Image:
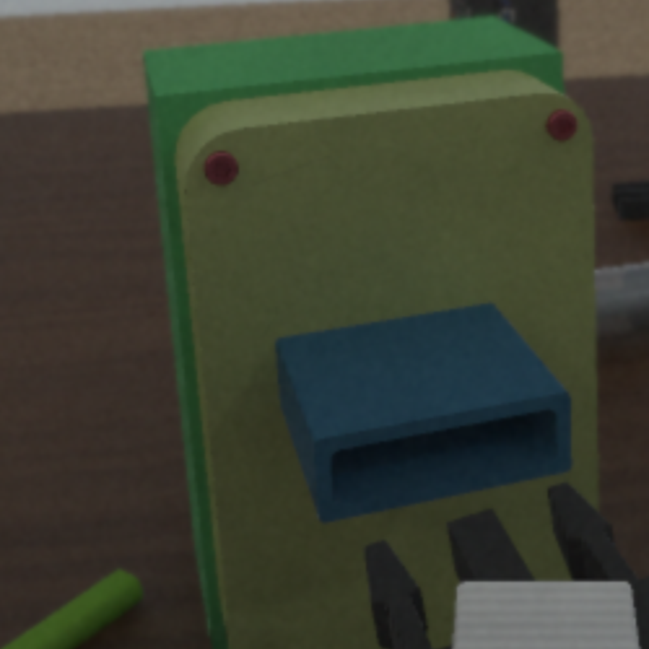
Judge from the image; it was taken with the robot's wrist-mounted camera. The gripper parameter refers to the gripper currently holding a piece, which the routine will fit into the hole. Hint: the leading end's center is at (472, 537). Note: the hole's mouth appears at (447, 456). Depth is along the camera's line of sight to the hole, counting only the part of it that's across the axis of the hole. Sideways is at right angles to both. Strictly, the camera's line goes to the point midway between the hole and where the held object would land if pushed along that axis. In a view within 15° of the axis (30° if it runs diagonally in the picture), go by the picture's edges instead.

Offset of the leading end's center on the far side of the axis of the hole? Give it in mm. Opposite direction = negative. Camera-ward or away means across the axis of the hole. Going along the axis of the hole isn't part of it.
5.7
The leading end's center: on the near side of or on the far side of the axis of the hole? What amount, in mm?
5.7 mm to the far side
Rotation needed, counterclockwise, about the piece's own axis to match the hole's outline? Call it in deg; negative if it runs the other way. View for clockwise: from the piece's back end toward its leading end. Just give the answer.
-6
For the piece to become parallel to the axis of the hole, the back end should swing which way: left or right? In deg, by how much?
0°
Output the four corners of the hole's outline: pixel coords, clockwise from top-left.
(329, 451), (556, 407), (557, 460), (333, 507)
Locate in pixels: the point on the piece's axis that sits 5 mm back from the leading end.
(484, 560)
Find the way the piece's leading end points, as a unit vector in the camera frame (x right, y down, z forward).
[-0.29, -0.22, 0.93]
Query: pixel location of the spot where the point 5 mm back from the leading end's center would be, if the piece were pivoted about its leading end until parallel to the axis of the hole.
(484, 560)
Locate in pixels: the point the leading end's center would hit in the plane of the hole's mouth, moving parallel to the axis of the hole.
(450, 496)
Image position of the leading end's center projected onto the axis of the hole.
(469, 495)
